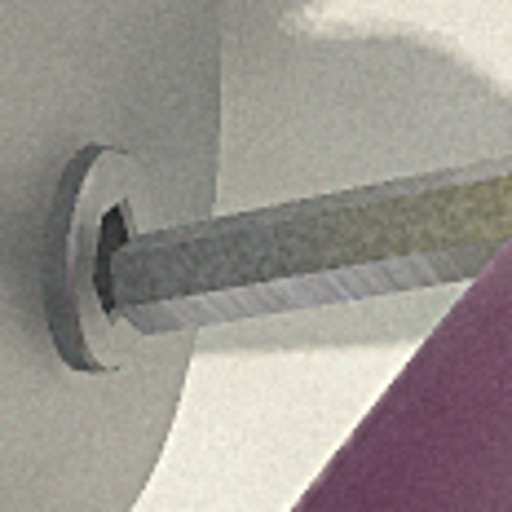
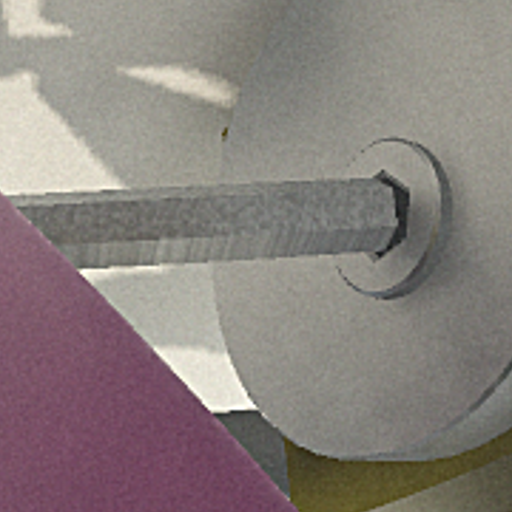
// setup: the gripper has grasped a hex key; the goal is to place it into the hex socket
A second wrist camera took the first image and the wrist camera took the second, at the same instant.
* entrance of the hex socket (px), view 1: [117, 260]
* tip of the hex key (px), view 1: [134, 286]
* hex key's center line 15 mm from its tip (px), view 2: [229, 222]
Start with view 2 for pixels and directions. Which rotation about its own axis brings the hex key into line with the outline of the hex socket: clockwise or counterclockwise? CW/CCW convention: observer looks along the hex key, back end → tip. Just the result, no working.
clockwise
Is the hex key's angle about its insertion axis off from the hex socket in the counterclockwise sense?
Yes.
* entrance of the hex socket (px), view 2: [379, 215]
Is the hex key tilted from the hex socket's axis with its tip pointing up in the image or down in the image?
up
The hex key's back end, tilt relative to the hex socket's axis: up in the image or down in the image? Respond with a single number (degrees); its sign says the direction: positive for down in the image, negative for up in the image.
15
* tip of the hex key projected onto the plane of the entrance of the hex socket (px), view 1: [118, 284]
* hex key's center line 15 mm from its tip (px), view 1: [331, 248]
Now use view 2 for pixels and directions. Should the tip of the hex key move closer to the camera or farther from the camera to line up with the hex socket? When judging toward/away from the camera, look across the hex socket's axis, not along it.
farther
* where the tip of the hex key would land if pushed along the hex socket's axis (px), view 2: [391, 216]
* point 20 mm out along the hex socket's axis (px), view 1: [420, 284]
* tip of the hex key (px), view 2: [383, 213]
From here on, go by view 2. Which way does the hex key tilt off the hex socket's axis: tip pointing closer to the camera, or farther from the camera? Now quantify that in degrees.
15 degrees closer
